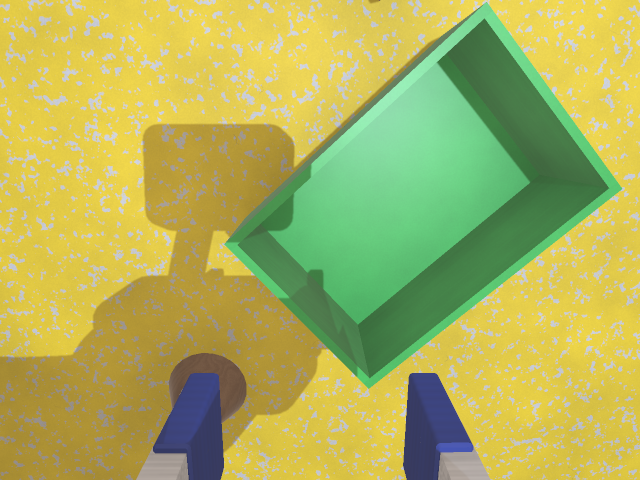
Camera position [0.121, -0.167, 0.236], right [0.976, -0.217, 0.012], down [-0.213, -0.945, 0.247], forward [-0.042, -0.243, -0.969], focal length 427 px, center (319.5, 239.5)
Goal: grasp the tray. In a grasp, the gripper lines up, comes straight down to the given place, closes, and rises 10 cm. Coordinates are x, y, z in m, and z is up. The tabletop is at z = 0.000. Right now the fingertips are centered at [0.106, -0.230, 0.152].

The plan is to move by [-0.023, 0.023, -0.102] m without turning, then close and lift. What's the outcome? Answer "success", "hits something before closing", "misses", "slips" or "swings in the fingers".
success

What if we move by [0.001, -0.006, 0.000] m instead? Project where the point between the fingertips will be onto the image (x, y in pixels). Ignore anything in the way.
[324, 441]
